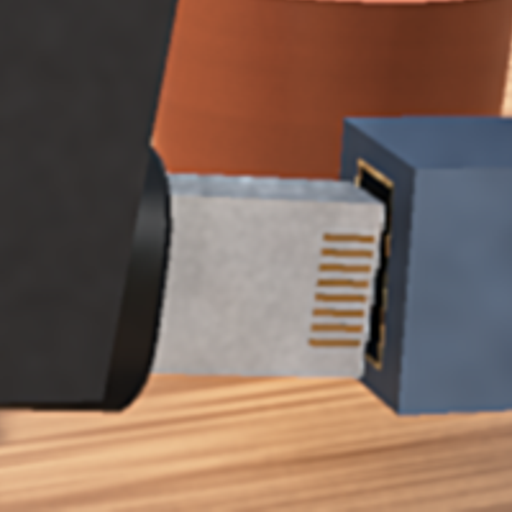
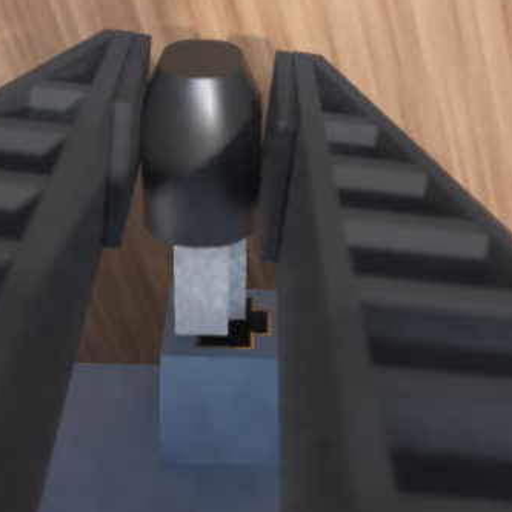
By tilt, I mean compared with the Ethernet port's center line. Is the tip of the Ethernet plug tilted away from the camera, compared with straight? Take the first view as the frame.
Yes
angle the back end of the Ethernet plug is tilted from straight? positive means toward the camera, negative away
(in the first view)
+3°
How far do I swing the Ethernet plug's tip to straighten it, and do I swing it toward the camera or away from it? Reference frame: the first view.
3°, toward the camera
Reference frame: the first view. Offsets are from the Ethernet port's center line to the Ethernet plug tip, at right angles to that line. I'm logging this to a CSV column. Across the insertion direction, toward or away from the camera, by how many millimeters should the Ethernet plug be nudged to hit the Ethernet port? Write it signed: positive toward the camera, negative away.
-2.8
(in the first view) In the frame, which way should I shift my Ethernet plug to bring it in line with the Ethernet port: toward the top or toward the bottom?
top
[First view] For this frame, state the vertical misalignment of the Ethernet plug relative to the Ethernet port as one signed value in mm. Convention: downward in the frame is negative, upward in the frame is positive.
-1.0 mm
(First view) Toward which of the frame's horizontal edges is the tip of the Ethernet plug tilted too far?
Toward the bottom edge
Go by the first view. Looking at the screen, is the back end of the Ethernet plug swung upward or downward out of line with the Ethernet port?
upward
